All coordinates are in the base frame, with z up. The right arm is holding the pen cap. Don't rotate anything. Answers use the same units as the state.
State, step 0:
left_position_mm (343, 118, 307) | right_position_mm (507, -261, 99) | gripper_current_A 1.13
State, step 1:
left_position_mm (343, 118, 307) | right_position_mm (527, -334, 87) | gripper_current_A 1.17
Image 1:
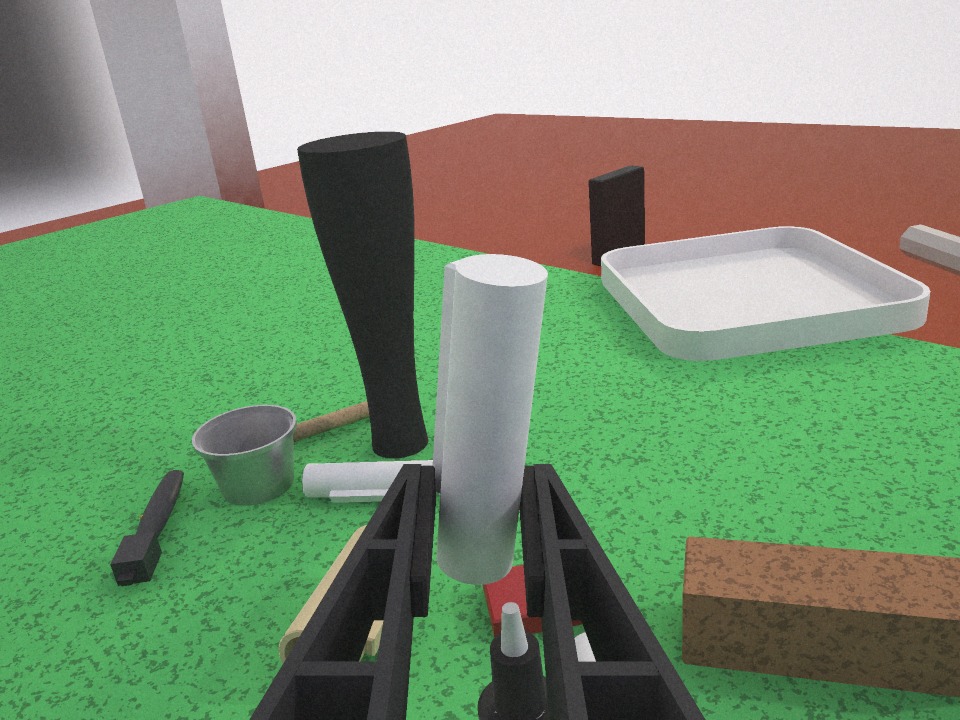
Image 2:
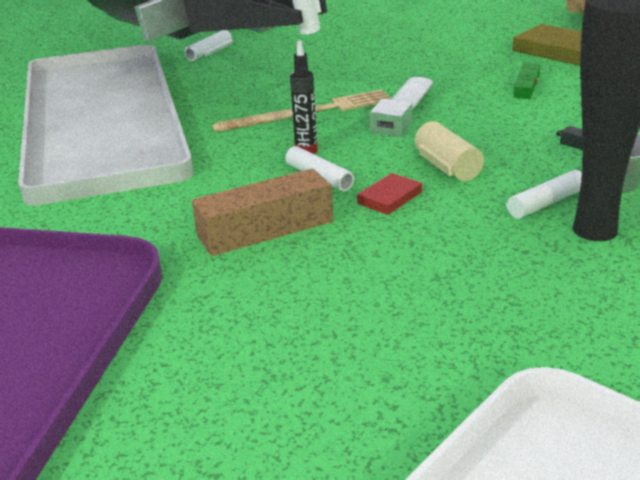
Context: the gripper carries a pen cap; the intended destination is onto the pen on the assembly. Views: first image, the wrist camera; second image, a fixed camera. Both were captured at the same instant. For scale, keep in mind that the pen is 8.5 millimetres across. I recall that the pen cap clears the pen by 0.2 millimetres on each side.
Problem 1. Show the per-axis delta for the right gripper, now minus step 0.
(20, -73, -12)
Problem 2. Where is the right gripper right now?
(527, -334, 87)
